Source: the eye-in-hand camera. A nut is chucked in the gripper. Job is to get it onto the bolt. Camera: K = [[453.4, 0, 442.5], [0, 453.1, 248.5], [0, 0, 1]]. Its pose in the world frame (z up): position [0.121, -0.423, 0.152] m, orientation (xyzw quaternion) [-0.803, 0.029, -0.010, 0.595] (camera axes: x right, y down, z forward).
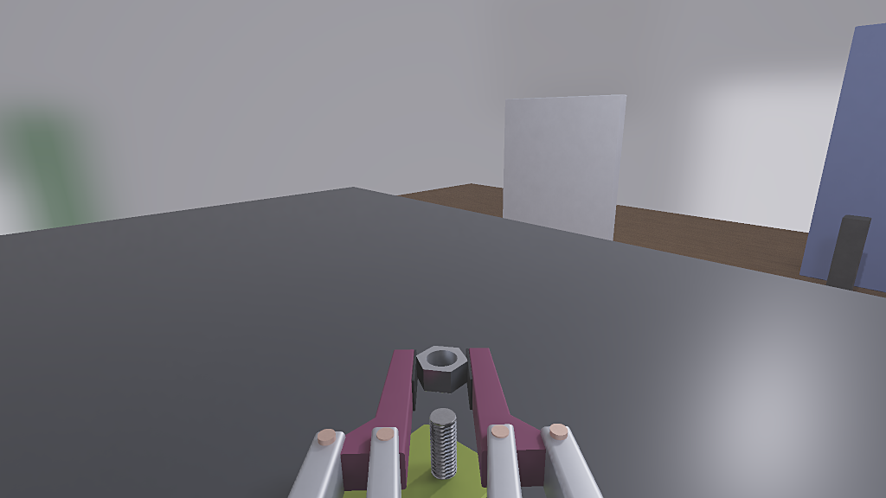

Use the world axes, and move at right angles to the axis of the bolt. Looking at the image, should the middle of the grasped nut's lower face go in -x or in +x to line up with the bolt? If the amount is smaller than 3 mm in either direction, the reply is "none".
none
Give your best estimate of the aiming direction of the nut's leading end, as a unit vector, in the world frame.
[0.00, 0.00, -1.00]
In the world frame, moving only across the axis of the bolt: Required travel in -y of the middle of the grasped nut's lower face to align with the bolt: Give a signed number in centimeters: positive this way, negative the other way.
-0.1
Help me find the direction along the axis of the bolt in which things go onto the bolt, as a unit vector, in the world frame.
[0.00, 0.00, -1.00]
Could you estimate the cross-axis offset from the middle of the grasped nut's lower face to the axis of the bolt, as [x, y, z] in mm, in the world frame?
[0.0, 0.9, 0.0]
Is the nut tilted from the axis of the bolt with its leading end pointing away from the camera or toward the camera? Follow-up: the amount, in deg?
0.0°
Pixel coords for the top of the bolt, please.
(442, 415)
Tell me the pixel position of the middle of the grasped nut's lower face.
(442, 379)
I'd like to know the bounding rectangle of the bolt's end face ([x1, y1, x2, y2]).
[429, 407, 456, 424]
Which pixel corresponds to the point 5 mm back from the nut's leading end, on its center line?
(442, 367)
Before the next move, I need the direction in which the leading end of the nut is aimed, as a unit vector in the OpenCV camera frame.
[0.02, 0.96, 0.29]
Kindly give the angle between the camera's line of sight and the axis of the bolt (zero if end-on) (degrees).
52.8
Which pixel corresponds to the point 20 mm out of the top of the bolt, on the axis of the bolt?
(441, 367)
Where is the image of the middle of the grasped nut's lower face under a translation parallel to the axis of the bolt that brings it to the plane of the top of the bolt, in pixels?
(443, 417)
